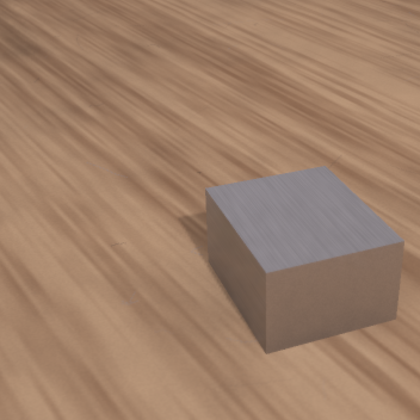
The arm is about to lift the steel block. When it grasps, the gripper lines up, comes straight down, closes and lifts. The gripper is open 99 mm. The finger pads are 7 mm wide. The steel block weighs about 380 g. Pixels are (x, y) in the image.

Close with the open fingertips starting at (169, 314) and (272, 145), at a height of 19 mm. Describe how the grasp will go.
It slips out as the fingers close.
